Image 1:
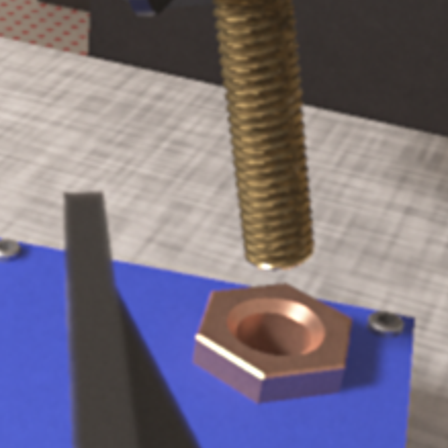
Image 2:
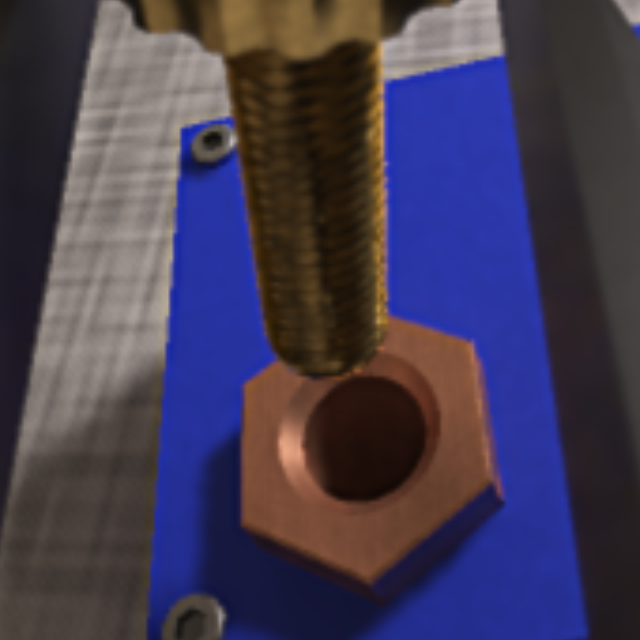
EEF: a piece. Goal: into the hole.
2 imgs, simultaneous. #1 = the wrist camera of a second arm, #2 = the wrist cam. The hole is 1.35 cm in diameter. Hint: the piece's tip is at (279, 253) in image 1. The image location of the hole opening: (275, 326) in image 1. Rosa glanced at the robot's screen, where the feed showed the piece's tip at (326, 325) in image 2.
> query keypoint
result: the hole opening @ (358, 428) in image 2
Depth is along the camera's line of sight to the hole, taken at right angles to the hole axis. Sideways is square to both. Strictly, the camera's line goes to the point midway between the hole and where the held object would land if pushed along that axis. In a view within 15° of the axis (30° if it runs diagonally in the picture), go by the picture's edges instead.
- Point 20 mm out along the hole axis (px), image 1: (293, 231)
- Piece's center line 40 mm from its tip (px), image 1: (255, 24)
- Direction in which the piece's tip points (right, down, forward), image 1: [0.21, 0.83, 0.52]
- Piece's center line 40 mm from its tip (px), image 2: (301, 32)
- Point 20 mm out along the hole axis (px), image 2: (302, 331)
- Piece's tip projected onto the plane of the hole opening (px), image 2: (370, 405)
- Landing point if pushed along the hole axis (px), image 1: (265, 331)
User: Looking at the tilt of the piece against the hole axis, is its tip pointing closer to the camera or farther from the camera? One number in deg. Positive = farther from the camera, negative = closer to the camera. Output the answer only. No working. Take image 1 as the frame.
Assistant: -1
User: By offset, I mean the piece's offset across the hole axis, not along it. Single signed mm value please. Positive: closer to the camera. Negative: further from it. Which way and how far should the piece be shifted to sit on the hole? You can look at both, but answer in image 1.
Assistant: -2.2
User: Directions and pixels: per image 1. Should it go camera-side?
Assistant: No.
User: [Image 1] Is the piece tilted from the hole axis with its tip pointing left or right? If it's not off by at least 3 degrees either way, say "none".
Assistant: Right
